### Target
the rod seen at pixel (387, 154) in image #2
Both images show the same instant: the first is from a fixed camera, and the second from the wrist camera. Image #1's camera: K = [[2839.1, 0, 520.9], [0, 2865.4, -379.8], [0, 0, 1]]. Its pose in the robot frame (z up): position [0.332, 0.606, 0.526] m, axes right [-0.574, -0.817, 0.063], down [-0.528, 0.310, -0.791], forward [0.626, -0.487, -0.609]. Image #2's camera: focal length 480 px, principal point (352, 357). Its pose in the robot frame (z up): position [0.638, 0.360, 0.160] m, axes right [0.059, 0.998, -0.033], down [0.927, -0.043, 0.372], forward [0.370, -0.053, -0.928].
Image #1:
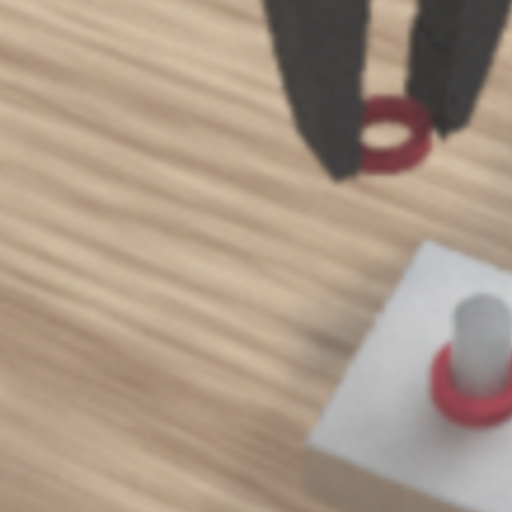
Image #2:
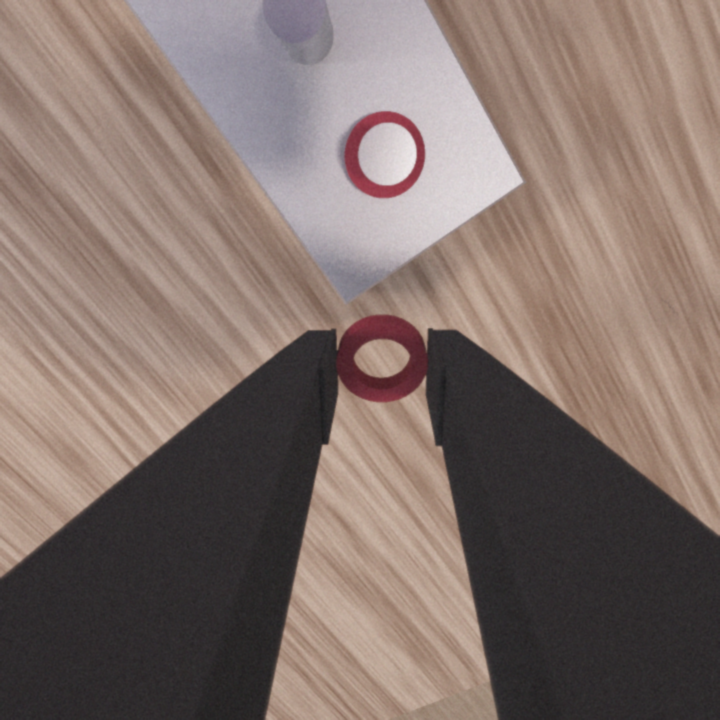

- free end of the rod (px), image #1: (483, 318)
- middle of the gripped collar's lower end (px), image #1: (384, 144)
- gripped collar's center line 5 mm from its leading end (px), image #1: (383, 127)
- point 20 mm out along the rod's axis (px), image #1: (489, 256)
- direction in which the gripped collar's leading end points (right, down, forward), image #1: [0.01, 0.86, 0.51]
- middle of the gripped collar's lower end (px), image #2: (381, 353)
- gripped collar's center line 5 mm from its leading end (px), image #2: (381, 364)
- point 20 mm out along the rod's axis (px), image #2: (390, 152)
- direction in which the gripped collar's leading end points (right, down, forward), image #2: [0.03, -0.50, 0.86]
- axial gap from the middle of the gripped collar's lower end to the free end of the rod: 10.2 mm
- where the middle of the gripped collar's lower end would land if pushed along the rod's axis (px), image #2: (380, 339)
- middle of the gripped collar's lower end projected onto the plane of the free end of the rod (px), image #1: (383, 176)
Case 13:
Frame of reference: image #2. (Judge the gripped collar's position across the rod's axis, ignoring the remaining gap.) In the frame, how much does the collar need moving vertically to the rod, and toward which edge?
44.3 mm, toward the top edge
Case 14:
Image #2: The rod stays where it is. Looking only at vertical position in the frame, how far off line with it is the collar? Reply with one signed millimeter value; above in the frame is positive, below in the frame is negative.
-44.3 mm
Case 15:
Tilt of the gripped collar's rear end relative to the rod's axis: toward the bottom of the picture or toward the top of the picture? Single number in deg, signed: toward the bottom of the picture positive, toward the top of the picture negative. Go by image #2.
8
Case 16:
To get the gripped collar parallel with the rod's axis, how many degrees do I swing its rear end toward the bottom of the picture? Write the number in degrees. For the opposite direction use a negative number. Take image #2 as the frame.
-8
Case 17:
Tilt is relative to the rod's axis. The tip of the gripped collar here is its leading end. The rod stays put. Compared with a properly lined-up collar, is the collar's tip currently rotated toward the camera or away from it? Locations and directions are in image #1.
The tip is rotated 7° toward the camera.
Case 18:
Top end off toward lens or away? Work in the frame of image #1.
away
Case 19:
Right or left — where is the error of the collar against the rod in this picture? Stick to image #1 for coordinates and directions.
Left
